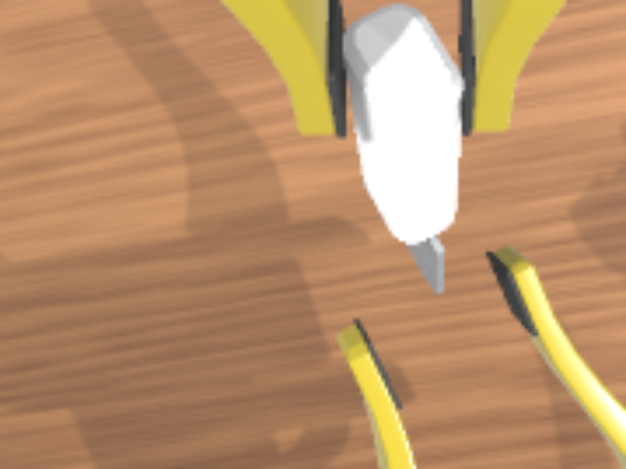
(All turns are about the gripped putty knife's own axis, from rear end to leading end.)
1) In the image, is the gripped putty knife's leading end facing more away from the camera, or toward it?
Away
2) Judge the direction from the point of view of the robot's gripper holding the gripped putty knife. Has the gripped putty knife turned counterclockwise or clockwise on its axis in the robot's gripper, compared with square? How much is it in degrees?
Counterclockwise, 27.4 deg
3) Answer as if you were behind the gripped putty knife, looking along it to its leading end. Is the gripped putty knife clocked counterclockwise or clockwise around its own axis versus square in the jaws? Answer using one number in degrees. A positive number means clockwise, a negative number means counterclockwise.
-27.4
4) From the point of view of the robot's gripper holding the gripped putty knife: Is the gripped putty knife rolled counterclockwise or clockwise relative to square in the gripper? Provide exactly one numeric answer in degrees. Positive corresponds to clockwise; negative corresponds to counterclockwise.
-27.4
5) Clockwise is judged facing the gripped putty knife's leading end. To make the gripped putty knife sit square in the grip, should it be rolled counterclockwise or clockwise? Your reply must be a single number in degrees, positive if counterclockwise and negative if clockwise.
27.4
